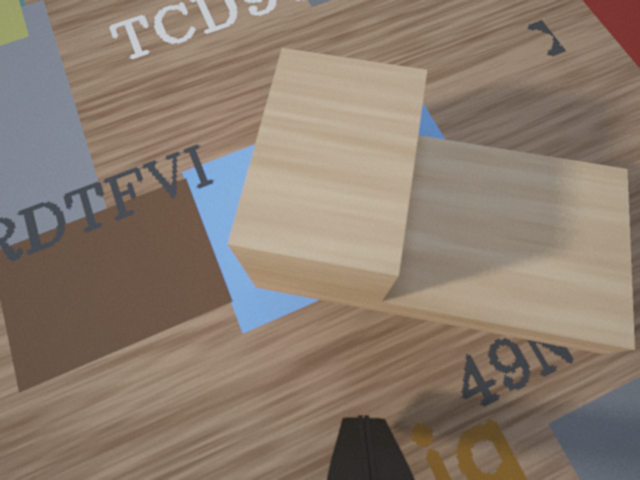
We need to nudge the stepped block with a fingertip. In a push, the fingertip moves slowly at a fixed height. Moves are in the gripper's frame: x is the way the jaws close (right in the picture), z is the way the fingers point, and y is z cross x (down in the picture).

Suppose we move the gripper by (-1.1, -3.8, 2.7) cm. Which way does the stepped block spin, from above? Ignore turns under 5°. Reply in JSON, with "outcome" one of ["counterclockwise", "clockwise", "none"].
{"outcome": "clockwise"}
